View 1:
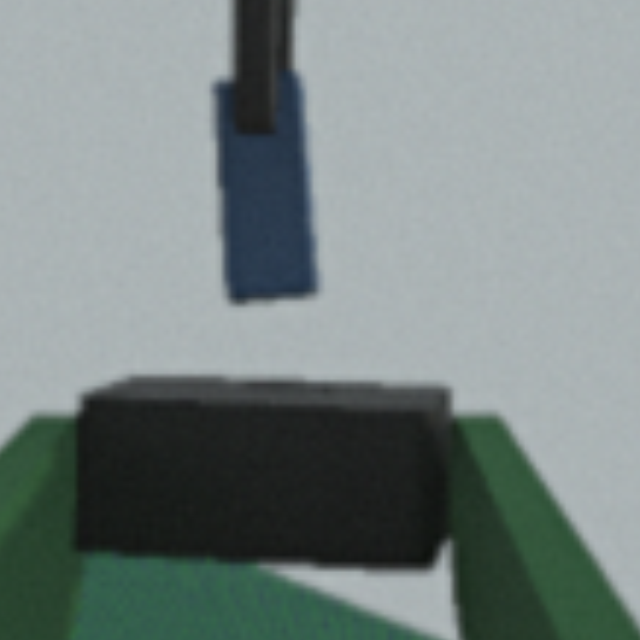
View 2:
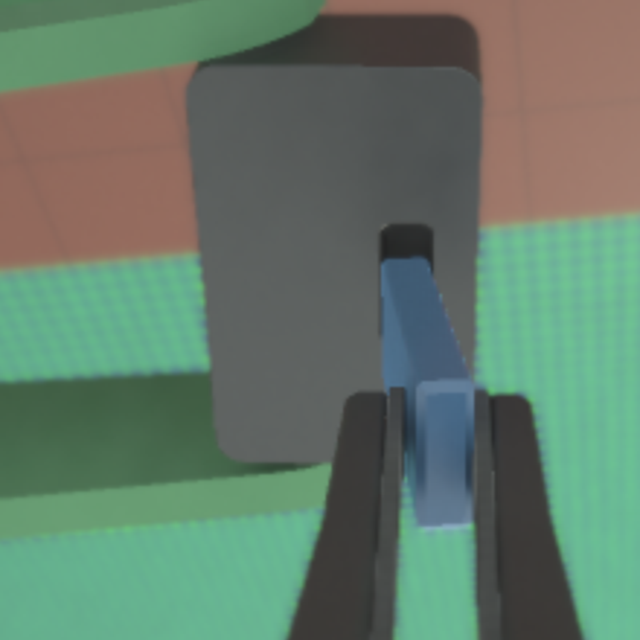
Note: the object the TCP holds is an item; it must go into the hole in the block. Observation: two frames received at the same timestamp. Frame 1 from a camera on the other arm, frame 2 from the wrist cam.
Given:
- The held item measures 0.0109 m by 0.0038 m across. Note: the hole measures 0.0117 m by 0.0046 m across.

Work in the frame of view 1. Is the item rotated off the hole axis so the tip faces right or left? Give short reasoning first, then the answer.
Tip at (273, 299)
10 mm back along its center line: (267, 215)
If it were straight, that would be at (275, 213)
The difference has a component of 8.0 px left
At about 8.42 px/mm, that's 8.0 / 8.42 = 1.0 mm
Its tail end leans asin(1.0 / 10) = 6° that way, so its tip points right
So: Right
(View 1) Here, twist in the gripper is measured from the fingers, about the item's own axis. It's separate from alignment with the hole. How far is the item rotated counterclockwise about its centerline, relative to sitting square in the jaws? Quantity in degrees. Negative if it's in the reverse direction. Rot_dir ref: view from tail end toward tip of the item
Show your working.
Across its tip, its midline runs from (233, 303) to (313, 295)
Square in the fingers, that would run from (233, 303) to (313, 295)
So it's rolled about 0°
So: 0
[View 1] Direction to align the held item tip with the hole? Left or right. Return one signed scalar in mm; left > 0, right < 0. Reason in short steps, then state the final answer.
Tip at (273, 299), hole at (285, 385)
Gap along the axis ≈ 9.6 mm
Pushed straight in, it lands at (271, 384)
Its miss has a component of 13.8 px left
Scale that way ≈ 8.61 px/mm
Offset = 13.8 / 8.61 = 1.6 mm
So: -1.6
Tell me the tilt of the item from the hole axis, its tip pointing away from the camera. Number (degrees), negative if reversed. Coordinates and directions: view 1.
-9
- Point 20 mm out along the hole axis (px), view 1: (288, 210)
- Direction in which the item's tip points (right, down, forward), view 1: [0.08, 0.95, -0.30]
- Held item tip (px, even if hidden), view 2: (404, 319)
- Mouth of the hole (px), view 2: (406, 286)
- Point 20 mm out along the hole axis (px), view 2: (399, 400)
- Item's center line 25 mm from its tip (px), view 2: (442, 448)
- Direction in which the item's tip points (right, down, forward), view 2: [-0.10, -0.44, 0.89]
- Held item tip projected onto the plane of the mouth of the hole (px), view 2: (407, 269)
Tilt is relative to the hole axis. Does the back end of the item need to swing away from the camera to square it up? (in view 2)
Yes
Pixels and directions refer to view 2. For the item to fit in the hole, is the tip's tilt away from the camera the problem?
Yes
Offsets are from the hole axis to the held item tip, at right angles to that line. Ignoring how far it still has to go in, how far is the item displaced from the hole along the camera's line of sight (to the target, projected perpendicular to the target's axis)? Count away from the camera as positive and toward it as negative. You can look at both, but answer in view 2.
-1.7 mm
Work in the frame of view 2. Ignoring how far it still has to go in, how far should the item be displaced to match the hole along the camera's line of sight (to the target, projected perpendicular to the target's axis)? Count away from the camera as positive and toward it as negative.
+1.7 mm
